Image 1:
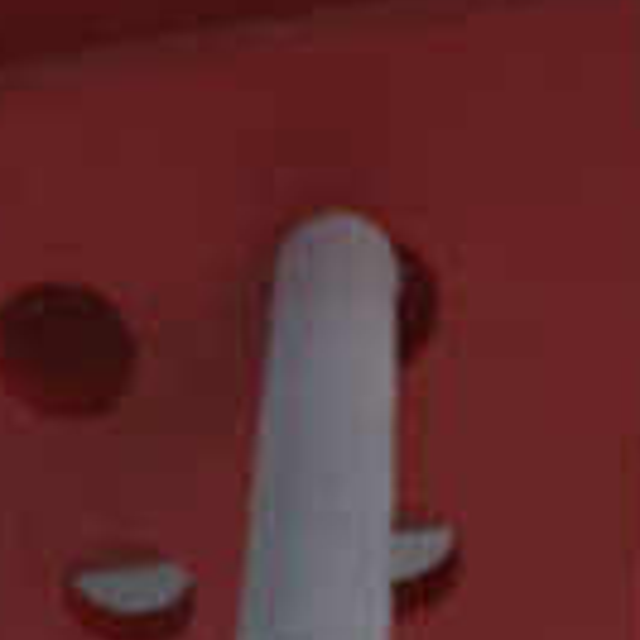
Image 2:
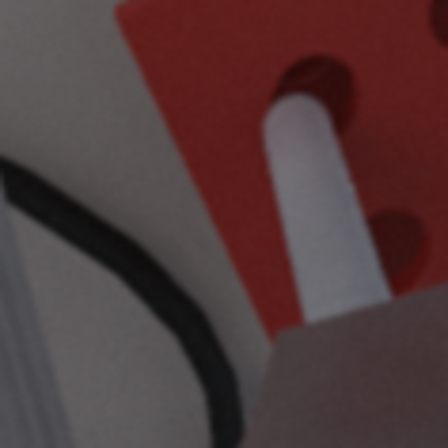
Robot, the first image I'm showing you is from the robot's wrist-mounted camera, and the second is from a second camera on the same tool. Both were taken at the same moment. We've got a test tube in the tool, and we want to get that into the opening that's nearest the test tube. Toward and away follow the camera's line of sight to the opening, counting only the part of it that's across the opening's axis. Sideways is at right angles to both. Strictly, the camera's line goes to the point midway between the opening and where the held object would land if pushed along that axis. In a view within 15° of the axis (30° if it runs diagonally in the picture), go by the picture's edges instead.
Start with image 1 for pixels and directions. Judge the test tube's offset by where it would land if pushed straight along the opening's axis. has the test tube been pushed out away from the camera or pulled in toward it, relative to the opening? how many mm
pulled in toward the camera, 3.6 mm
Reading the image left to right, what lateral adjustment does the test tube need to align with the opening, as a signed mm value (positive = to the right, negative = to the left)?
+1.6 mm
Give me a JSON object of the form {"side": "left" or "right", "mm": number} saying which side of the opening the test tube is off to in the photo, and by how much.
{"side": "left", "mm": 1.6}
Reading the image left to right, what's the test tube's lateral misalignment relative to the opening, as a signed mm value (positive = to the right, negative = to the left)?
-1.6 mm
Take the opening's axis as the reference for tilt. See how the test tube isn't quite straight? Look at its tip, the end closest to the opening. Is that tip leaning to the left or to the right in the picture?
Right
